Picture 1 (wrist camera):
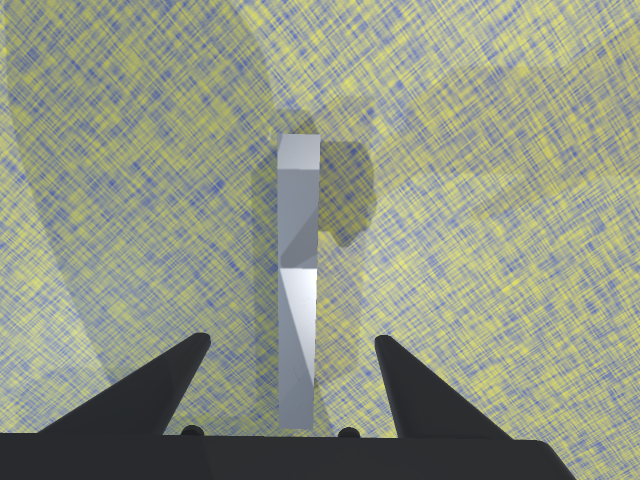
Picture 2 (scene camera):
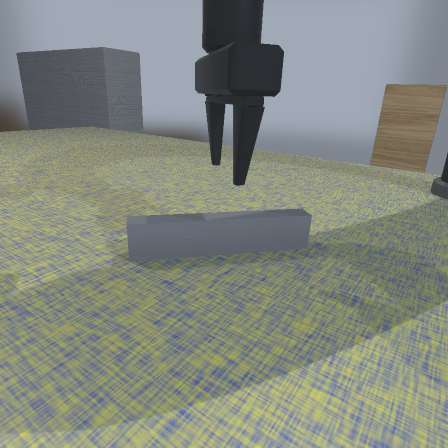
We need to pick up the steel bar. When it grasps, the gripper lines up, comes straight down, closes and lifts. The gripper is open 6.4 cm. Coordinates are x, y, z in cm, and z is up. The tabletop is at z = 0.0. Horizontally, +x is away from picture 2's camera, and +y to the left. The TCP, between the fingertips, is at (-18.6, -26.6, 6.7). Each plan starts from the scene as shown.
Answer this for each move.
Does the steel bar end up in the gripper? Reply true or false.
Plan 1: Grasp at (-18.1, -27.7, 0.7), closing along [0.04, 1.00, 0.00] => false
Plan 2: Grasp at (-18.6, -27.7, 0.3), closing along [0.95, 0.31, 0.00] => true
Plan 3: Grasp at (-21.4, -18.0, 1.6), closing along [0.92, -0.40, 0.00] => false
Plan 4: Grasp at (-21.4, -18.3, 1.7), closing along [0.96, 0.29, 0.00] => false
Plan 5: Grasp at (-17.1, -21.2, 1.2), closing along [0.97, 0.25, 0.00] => false
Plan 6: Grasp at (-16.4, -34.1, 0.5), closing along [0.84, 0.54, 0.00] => false
